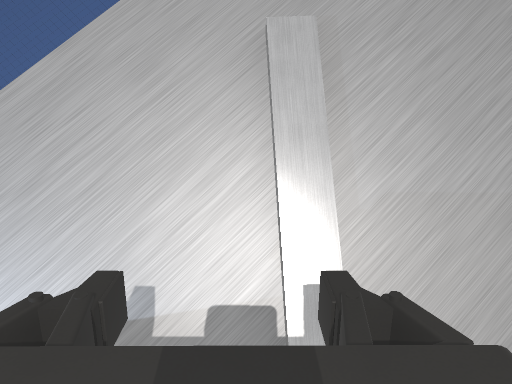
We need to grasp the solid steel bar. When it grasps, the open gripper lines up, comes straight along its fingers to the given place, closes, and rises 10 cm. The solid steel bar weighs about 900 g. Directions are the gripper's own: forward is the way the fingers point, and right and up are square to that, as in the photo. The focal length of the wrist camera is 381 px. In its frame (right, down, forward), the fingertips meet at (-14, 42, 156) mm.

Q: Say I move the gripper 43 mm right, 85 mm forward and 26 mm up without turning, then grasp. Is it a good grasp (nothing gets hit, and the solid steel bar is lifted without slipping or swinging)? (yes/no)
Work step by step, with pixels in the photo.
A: Open fingertips: (238, 182) and (368, 182)
Their height above the table: 12 mm
Way in: clear.
The fingers overlap it by 9 mm from their tips.
Width at the pads: 33 mm
Once gripped, the pads press on it head-on.
Weight: about 900 g
Center of mass: (303, 183)
The pads can hold that.
Answer: yes

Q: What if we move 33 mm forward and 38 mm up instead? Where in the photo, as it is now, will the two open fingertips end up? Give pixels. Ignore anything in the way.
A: (141, 183) and (311, 184)

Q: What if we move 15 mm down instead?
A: (129, 327) and (317, 326)

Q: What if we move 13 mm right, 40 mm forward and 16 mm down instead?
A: (177, 281) and (328, 281)
